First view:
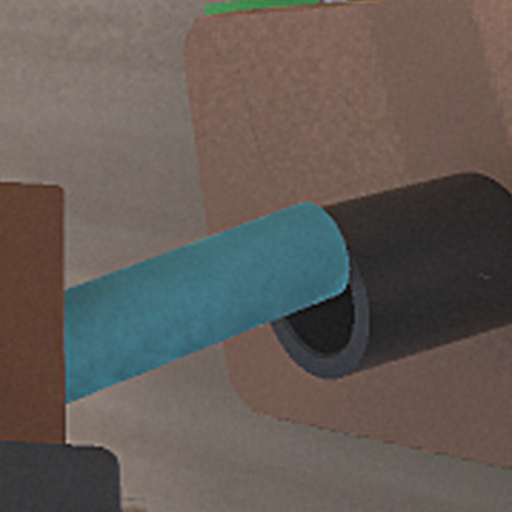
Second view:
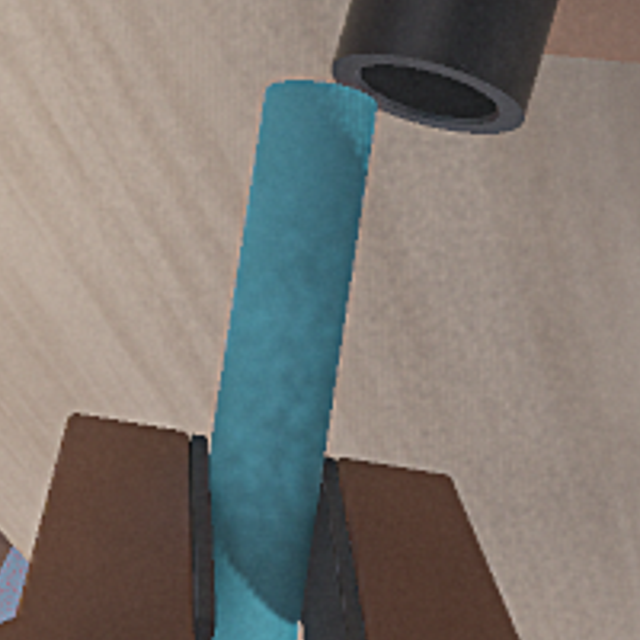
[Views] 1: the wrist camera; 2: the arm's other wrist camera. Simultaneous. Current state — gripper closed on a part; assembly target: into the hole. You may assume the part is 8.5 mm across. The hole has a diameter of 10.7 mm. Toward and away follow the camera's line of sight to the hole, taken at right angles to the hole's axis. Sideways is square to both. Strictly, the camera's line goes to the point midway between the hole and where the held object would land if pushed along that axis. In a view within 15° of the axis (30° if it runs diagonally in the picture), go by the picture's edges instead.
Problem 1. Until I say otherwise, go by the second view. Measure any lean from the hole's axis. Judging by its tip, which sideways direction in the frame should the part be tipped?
Right
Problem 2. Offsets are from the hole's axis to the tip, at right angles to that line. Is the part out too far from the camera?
No
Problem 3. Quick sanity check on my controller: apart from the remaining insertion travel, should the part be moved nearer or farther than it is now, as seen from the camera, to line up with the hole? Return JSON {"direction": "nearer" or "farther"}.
{"direction": "farther"}
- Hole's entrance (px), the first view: (312, 295)
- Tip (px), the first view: (318, 248)
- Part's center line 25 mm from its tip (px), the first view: (77, 341)
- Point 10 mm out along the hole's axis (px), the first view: (226, 319)
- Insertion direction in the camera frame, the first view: [0.84, -0.07, 0.54]
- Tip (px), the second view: (321, 98)
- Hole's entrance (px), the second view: (426, 95)
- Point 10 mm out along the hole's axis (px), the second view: (390, 219)
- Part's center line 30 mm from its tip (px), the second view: (260, 494)
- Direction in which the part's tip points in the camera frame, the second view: [0.15, -0.99, 0.07]
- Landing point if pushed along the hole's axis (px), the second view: (333, 57)
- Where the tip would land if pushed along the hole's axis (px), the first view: (346, 241)
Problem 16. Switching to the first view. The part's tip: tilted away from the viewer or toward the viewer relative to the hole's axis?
Toward
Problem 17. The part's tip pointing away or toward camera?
toward
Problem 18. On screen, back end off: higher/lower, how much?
Lower, 5°
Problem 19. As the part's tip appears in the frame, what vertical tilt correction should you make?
Tip tilted down
